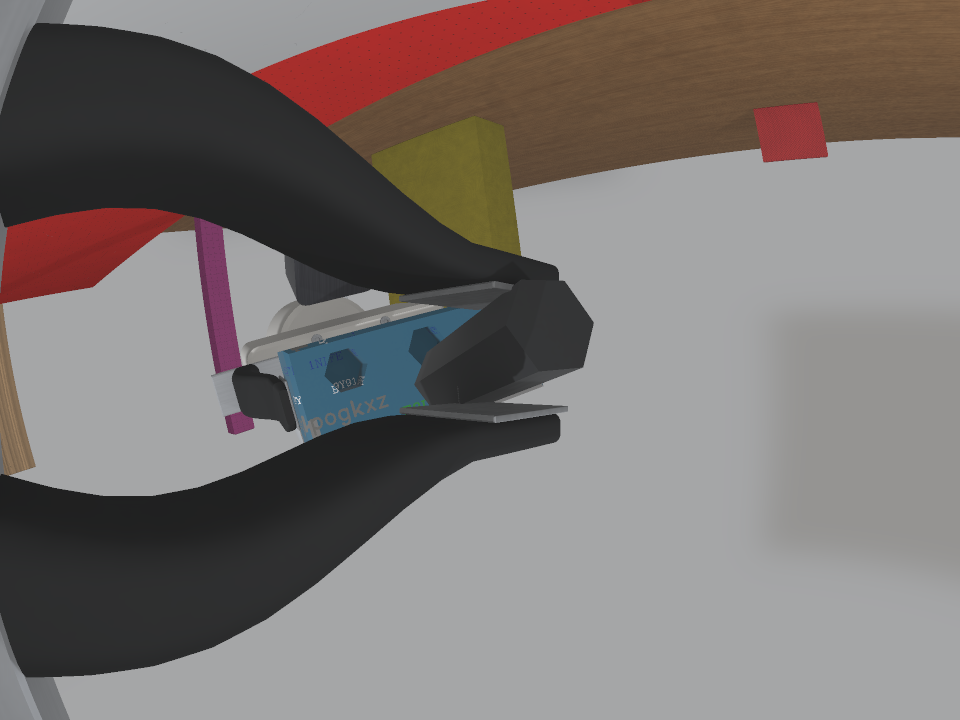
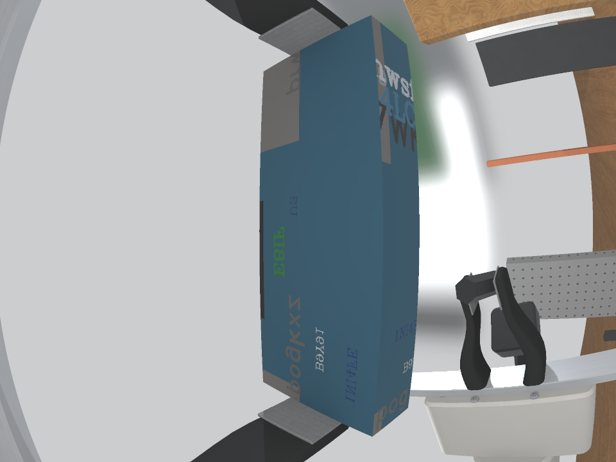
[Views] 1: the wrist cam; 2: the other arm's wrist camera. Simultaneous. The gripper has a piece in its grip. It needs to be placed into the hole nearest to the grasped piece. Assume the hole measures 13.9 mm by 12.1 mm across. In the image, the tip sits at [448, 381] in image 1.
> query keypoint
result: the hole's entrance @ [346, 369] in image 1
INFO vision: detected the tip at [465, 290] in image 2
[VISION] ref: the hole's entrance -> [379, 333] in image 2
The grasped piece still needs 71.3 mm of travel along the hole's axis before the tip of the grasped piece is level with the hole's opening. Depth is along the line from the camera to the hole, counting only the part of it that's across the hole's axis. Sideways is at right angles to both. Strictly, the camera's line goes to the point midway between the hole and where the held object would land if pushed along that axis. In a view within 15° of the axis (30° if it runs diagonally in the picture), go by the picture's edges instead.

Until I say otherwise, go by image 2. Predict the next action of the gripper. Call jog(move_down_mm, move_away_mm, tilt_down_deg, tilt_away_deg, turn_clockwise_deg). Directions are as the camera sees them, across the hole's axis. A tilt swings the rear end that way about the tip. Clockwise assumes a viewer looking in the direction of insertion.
jog(-0.3, -1.7, -7, 12, -12)
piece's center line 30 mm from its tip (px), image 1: [547, 326]
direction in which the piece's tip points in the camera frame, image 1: [-0.43, 0.24, 0.87]
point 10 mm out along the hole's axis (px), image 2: [399, 323]
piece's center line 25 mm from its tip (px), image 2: [491, 283]
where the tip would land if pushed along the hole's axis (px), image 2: [374, 336]
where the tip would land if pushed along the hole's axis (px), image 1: [343, 374]

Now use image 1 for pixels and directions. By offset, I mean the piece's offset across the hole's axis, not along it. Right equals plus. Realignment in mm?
0.7 mm

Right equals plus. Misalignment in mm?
-0.7 mm
